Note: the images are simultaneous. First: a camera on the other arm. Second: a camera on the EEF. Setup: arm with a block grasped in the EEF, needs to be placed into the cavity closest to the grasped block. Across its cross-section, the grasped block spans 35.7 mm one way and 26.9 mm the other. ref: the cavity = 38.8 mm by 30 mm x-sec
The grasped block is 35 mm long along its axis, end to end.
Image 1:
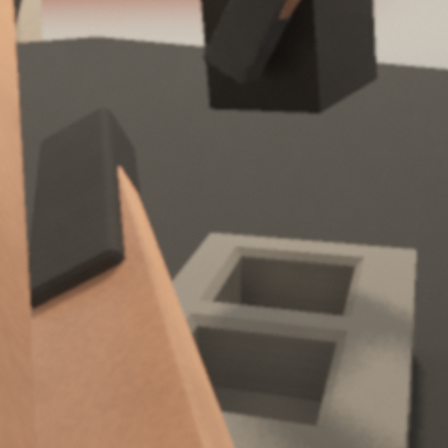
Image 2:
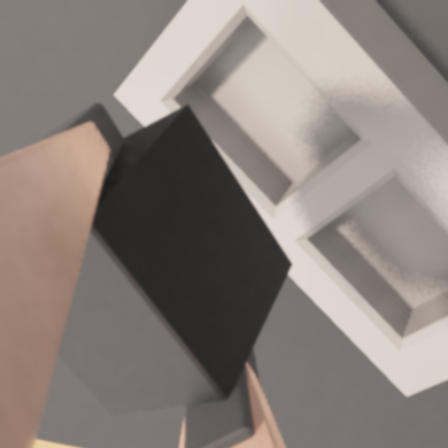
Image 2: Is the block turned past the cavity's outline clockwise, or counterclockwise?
clockwise
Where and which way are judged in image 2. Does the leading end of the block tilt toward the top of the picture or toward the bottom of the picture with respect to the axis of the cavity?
Up
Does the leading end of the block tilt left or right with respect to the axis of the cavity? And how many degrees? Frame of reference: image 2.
Left, 1°
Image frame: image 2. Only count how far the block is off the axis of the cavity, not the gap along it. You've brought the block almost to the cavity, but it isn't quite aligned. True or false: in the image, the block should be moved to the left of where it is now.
True
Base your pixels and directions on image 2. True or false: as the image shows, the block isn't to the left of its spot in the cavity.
True
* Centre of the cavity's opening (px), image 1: [286, 277]
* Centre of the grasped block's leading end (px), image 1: [295, 94]
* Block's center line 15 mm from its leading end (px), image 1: [291, 32]
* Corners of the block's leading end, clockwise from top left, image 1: [212, 109], [276, 78], [374, 80], [319, 113]
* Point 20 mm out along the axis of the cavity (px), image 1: [287, 198]
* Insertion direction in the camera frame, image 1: [0.02, 0.99, 0.15]
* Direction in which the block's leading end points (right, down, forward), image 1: [0.11, 0.97, 0.20]
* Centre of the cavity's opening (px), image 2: [260, 121]
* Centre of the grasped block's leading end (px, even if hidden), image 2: [189, 208]
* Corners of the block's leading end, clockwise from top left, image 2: [90, 157], [188, 106], [290, 261], [189, 289]
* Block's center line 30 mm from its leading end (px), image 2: [114, 312]
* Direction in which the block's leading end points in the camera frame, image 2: [0.39, -0.62, 0.68]
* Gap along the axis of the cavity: 45.9 mm
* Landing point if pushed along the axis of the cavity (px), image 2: [267, 119]
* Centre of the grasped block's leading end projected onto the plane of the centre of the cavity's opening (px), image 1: [293, 279]
